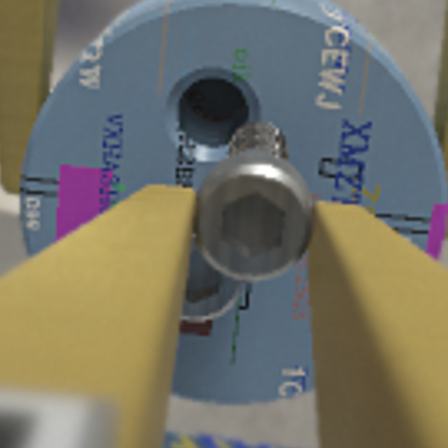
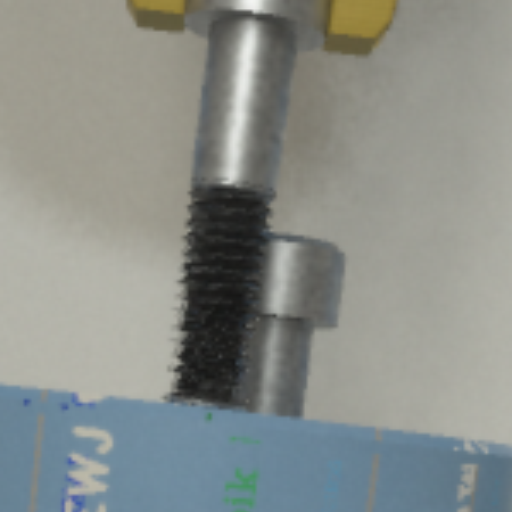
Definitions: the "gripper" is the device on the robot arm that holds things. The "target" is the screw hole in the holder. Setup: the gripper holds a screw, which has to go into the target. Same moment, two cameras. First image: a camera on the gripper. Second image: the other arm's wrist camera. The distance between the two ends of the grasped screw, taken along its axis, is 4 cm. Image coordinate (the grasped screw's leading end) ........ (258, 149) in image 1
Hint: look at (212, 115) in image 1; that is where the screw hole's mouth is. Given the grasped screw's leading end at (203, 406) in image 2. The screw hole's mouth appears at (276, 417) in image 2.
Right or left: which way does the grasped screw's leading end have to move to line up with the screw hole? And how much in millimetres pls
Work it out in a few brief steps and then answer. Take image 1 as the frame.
Tip at (258, 149), screw hole at (212, 115)
Gap along the axis ≈ 0.3 mm
Pushed straight in, it lands at (258, 149)
Its miss has a component of 45.3 px right
Scale that way ≈ 7.57 px/mm
Offset = 45.3 / 7.57 = 6.0 mm
Answer: Left, 6.0 mm

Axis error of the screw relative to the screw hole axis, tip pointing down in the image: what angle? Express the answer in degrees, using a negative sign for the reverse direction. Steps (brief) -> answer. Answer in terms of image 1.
Tip at (258, 149)
30 mm back along its center line: (254, 202)
If it were straight, that would be at (259, 211)
The difference has a component of 9.3 px up in the image
At about 8.76 px/mm, that's 9.3 / 8.76 = 1.1 mm
Its tail end leans asin(1.1 / 30) = 2° that way, so its tip points down in the image
Answer: 2

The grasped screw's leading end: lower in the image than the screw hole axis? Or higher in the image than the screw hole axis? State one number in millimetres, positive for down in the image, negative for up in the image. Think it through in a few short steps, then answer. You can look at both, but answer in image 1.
Tip at (258, 149), screw hole at (212, 115)
Gap along the axis ≈ 0.3 mm
Pushed straight in, it lands at (258, 149)
Its miss has a component of 34.1 px down in the image
Scale that way ≈ 7.39 px/mm
Offset = 34.1 / 7.39 = 4.6 mm
Answer: 4.6
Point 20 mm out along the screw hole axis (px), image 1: (207, 149)
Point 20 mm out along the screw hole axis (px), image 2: (304, 184)
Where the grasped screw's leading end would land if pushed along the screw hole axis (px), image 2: (203, 409)
